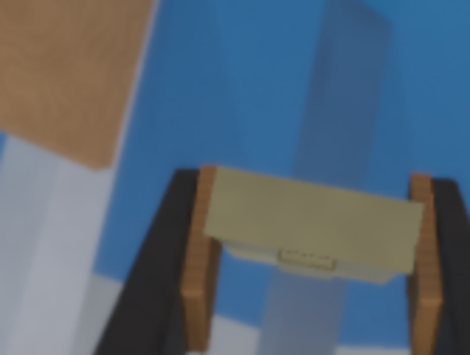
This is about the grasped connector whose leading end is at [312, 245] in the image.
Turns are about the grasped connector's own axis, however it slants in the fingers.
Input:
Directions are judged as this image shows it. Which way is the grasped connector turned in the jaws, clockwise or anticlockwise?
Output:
Clockwise
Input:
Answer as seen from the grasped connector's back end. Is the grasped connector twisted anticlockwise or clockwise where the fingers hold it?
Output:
Clockwise
